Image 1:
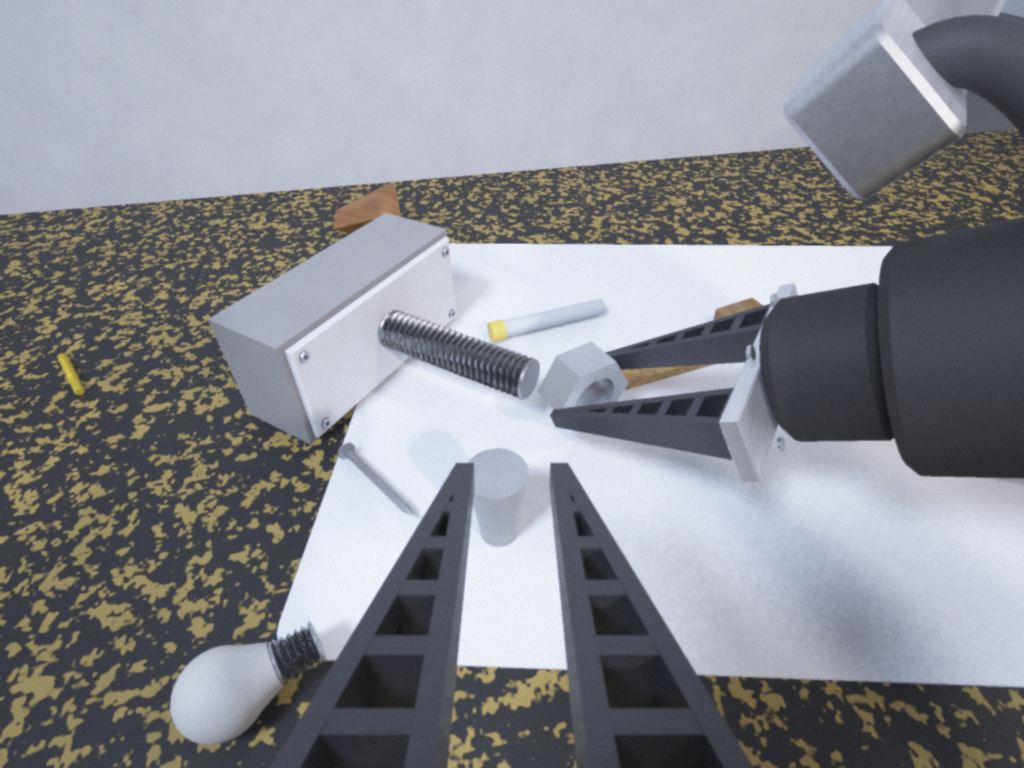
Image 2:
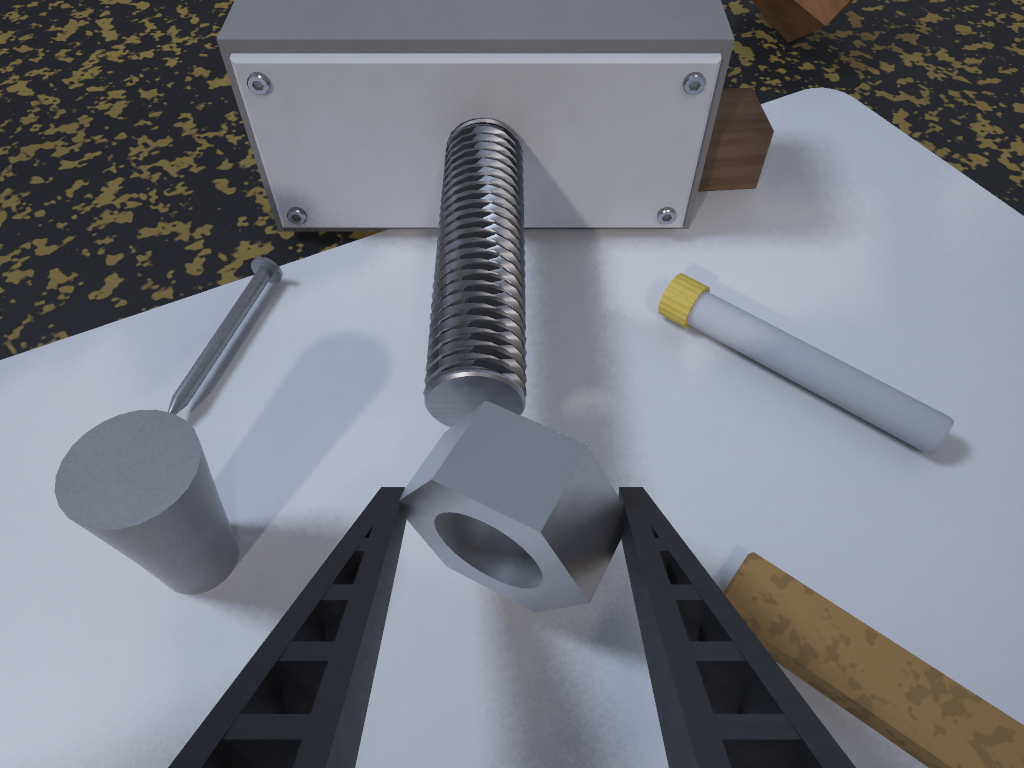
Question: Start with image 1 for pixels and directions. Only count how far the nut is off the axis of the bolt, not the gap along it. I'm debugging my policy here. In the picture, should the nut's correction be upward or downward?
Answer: Downward
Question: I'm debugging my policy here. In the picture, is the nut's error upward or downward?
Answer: Upward
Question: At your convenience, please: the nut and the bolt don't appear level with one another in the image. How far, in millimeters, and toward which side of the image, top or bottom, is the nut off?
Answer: Toward the top, 7.9 mm
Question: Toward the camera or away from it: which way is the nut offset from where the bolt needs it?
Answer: Away
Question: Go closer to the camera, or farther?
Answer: Closer.
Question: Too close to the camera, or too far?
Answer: Too far.
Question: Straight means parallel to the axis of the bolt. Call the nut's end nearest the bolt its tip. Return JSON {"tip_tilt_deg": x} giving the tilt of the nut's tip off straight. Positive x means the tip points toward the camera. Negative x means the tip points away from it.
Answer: {"tip_tilt_deg": -21}
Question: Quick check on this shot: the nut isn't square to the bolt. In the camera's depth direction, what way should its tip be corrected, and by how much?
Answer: Toward the camera, 21°
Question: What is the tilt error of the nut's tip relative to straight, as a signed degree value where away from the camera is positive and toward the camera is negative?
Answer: +21°
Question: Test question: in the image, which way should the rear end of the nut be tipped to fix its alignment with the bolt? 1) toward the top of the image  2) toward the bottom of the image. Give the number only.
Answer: 1
